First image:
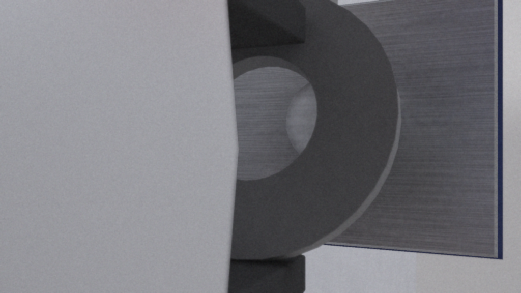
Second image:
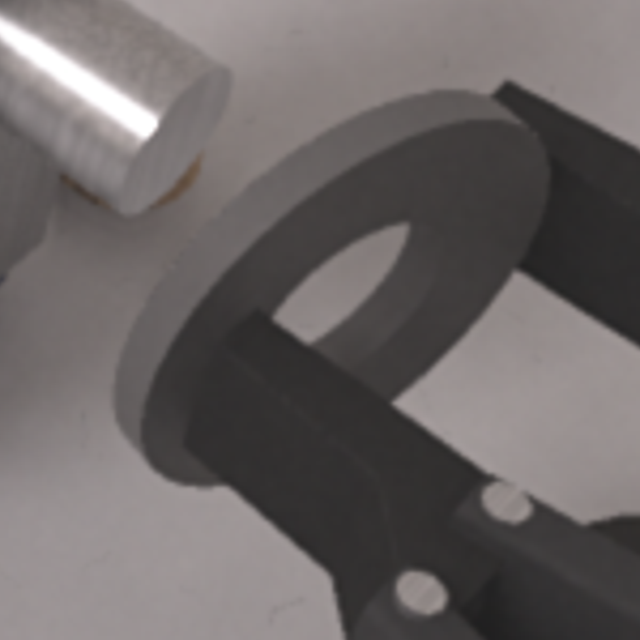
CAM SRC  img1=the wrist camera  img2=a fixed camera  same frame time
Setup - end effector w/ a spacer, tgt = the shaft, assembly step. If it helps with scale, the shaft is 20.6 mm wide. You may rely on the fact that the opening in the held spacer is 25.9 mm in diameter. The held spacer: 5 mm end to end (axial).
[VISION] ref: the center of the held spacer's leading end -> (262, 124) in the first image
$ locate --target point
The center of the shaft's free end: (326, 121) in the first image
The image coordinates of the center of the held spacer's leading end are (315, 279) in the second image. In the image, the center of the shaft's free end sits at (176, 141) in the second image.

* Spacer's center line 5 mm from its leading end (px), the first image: (253, 116)
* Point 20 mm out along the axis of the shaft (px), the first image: (297, 116)
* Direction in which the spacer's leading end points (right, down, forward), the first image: [0.35, 0.27, 0.89]
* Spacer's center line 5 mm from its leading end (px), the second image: (346, 310)
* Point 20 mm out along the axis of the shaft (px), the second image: (327, 243)
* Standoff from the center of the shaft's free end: 19.7 mm
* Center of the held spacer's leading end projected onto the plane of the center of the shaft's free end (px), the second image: (170, 179)
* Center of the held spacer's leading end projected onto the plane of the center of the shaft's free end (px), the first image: (295, 128)

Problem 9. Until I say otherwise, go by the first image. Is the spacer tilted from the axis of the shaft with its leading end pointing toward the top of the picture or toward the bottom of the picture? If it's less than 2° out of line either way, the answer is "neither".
Down

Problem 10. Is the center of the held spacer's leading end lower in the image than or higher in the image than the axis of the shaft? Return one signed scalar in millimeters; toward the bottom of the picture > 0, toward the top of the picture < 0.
2.6

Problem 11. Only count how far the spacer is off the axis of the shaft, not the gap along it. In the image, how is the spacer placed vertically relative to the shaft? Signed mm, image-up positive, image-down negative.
-2.6 mm

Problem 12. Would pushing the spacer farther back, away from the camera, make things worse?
Yes

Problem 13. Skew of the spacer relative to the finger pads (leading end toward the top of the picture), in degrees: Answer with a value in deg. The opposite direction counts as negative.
-16
